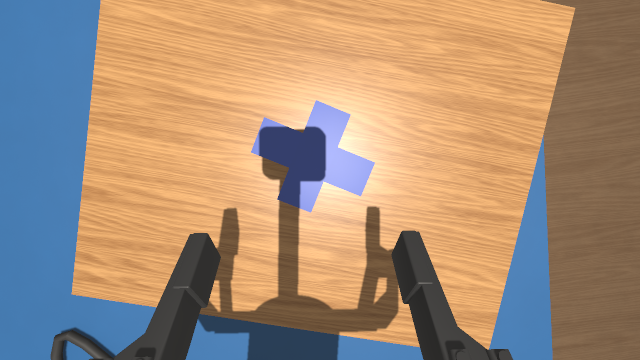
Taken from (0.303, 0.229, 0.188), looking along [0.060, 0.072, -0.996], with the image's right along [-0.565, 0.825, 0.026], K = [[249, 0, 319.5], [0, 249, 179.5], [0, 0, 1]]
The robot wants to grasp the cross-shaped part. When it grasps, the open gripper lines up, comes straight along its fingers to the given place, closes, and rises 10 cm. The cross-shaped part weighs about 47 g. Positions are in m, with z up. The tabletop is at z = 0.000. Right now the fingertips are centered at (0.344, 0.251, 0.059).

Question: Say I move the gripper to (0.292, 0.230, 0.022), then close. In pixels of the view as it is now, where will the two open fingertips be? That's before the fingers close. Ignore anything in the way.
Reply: (251, 145) and (397, 144)

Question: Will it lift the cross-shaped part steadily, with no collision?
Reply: No

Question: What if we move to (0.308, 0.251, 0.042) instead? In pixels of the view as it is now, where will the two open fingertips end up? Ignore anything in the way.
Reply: (259, 187) and (420, 186)

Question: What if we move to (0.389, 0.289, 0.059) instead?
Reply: (229, 348) and (402, 344)

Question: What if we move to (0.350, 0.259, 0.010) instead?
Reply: (245, 234) and (376, 232)

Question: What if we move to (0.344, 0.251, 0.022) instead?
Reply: (236, 226) and (378, 224)
